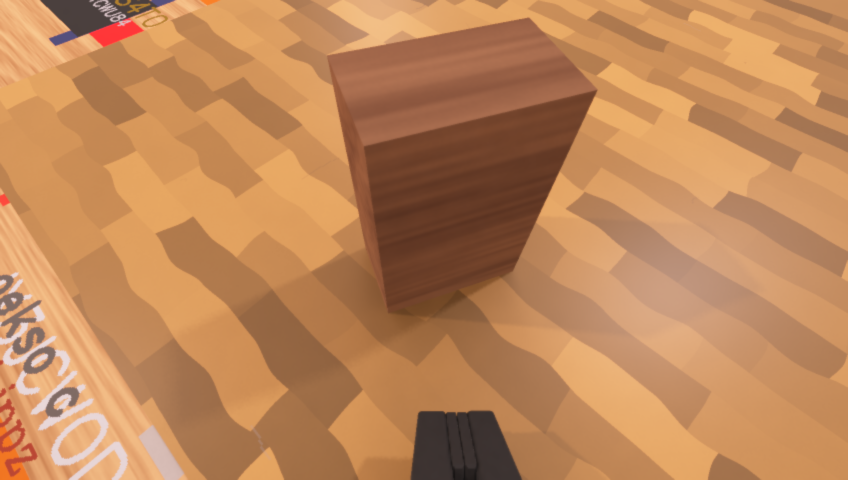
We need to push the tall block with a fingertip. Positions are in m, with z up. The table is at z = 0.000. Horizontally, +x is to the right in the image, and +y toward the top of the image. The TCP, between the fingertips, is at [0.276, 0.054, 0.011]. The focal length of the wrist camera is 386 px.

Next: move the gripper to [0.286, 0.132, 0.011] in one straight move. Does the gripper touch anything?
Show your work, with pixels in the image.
Path of the gripper's tip: [454, 446] to [471, 192]
Height above the table: 0.011 m to 0.011 m
After 0.037 m, a finger hits the tall block at [435, 271].
Answer: Yes

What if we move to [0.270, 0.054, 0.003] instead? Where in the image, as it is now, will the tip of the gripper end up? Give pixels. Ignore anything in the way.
[427, 449]

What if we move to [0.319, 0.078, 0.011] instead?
[606, 349]

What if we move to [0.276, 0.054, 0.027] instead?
[462, 440]

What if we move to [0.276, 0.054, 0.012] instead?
[455, 446]

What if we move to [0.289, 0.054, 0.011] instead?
[508, 447]
